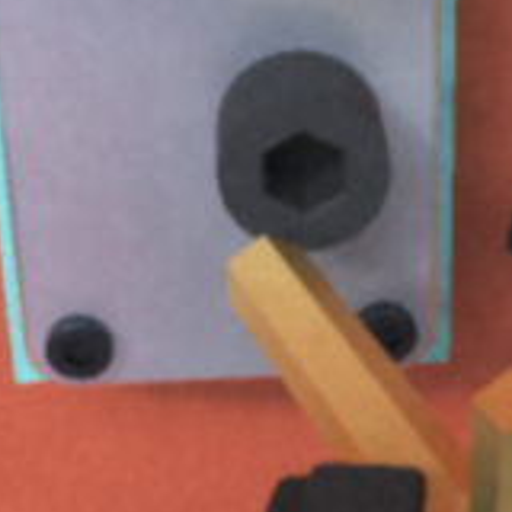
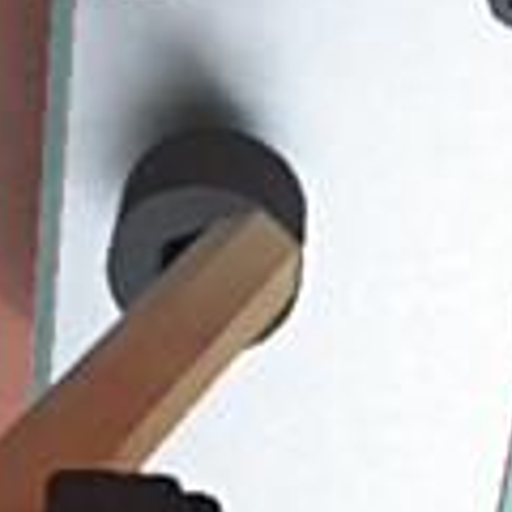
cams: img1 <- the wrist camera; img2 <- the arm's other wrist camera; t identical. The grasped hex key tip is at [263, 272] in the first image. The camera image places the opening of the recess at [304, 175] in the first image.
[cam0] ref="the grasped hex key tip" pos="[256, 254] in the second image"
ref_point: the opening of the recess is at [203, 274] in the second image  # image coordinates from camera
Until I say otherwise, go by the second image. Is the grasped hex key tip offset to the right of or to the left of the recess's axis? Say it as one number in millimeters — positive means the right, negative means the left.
4
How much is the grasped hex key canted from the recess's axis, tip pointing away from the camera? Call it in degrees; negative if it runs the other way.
0
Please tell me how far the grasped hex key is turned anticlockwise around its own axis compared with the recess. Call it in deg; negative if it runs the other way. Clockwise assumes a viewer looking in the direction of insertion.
0
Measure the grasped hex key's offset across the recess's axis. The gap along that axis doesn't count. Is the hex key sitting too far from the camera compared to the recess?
No
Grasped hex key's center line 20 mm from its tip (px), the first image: [351, 390]
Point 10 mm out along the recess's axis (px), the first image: [310, 227]
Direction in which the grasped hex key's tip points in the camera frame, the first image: [-0.45, -0.45, 0.77]
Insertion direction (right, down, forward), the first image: [-0.14, -0.48, 0.87]
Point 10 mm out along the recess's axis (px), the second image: [191, 340]
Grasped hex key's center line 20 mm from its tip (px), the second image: [142, 376]
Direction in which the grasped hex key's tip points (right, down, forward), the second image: [0.49, -0.39, 0.78]
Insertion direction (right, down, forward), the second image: [0.19, -0.47, 0.86]
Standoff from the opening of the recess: 7 mm
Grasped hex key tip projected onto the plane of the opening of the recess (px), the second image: [262, 213]
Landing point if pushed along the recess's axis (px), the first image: [261, 236]
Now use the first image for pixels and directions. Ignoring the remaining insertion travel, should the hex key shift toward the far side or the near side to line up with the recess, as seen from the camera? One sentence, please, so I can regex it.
It should shift toward the near side.
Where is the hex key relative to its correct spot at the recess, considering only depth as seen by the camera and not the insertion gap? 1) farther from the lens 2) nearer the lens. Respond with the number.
1
